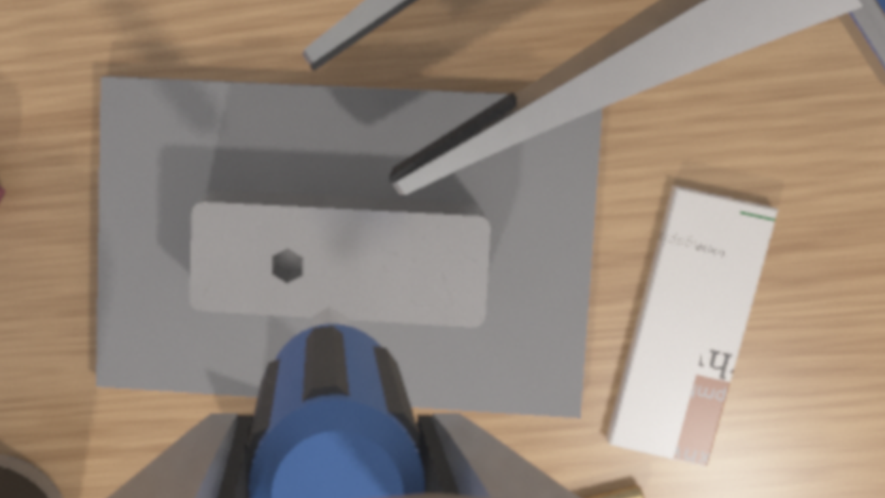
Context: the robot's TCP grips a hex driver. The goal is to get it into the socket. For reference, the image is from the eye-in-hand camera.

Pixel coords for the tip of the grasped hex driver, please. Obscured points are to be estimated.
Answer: (329, 325)
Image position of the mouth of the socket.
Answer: (287, 265)
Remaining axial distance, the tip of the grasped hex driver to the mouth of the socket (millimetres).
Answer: 37.5 mm
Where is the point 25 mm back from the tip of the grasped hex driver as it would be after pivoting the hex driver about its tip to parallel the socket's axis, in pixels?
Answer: (322, 365)
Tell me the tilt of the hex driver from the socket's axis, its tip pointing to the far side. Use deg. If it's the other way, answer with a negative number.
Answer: 7
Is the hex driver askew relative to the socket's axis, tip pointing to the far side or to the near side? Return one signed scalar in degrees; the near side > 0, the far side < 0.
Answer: -7
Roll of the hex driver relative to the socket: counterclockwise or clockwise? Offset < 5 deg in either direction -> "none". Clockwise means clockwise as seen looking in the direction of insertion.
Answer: none
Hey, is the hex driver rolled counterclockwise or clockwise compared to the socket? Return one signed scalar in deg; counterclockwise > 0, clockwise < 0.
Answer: 2
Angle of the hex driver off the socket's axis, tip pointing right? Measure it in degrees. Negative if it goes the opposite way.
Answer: -2
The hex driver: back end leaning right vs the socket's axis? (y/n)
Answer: yes
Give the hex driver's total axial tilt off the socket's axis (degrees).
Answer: 7
